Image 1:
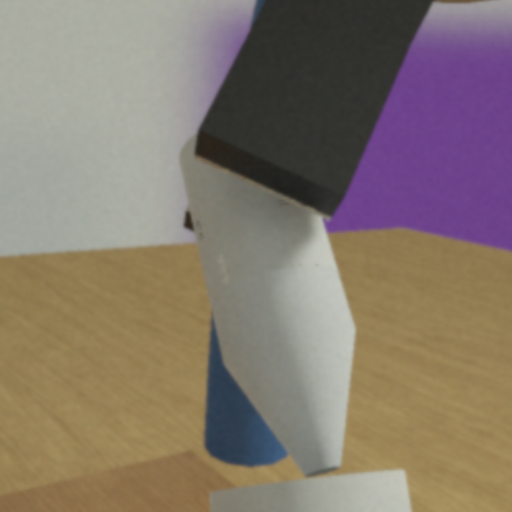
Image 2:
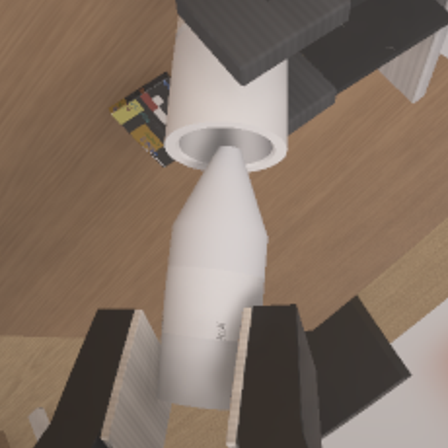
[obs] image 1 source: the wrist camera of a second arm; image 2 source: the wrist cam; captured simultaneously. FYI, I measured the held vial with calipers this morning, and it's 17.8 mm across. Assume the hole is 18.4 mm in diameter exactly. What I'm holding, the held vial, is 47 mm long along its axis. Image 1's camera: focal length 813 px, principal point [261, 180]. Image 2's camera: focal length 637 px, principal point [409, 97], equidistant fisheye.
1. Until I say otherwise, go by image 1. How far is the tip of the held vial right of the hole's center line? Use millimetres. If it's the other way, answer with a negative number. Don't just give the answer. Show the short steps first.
Leading end at [322, 471], hole at [306, 482]
Gap along the axis ≈ 0.9 mm
Pushed straight in, it lands at [323, 479]
Its miss has a component of 17.1 px right
Scale that way ≈ 8.19 px/mm
Offset = 17.1 / 8.19 = 2.1 mm
Answer: 2.1
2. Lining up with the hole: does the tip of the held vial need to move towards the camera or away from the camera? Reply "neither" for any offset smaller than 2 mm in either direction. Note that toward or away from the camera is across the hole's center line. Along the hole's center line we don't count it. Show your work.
Image 1: leading end at [322, 471], hole at [306, 482]
Image 2: leading end at [229, 149], hole at [225, 149]
Let g be the gap along the axis, d the offset away from image 1's camera, and s the offset to the right in image 1
s ≈ 2.1 mm
In image 1 it looks 1.0 mm out along the axis: 1.0 g - 0.03 d = 1.0
In image 2 it looks 0.8 mm across the axis (right is positive): -1.0 d - 0.09 s = 0.8
Solving: g = 1.0 mm, d = -1.0 mm
Answer: neither
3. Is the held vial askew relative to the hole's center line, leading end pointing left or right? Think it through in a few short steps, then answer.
Leading end at [322, 471]
30 mm back along its center line: [264, 252]
If it were straight, that would be at [293, 238]
The difference has a component of 30.0 px left
At about 7.27 px/mm, that's 30.0 / 7.27 = 4.1 mm
Its back end leans asin(4.1 / 30) = 8° that way, so its leading end points right
Answer: Right
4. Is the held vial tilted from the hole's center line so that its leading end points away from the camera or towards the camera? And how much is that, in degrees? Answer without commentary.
6° towards
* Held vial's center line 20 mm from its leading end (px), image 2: [217, 254]
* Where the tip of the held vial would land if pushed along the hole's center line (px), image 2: [230, 145]
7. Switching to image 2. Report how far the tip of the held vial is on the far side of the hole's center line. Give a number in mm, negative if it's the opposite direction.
-2.2
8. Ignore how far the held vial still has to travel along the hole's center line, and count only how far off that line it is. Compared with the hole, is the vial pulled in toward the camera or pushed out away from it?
Pulled in
